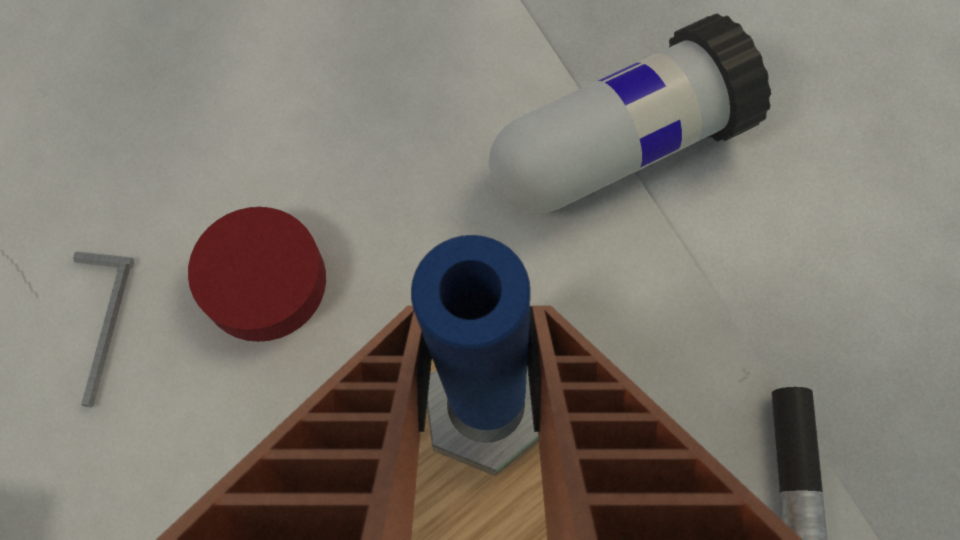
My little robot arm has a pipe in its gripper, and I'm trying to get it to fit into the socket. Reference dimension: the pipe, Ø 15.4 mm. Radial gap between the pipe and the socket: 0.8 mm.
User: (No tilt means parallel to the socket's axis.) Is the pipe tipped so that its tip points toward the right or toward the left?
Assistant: Its tip points toward the right.

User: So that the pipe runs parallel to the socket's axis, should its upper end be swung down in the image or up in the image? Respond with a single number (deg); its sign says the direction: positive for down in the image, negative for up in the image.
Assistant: -1

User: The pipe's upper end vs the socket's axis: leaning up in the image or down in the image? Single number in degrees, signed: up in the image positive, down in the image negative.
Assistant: -1

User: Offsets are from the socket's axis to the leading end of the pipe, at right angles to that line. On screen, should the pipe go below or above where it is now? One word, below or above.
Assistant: above

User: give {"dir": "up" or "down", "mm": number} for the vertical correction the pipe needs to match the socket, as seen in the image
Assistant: {"dir": "up", "mm": 1.3}

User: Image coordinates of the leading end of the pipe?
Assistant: (486, 390)

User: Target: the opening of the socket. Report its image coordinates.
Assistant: (485, 403)

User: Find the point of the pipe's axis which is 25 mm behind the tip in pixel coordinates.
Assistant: (481, 361)

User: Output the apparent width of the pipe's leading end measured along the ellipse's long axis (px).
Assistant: 78

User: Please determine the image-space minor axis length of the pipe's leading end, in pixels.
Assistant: 77

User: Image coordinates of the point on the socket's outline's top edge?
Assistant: (485, 365)

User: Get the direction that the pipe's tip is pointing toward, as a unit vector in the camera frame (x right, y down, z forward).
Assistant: [0.04, 0.33, 0.94]

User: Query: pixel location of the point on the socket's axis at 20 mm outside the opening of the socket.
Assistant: (486, 383)

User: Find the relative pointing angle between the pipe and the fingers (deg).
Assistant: 42

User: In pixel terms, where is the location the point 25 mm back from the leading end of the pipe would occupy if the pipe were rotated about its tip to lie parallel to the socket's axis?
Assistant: (487, 359)

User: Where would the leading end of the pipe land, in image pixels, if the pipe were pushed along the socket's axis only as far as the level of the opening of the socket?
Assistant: (485, 409)

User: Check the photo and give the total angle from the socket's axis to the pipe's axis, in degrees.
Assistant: 2
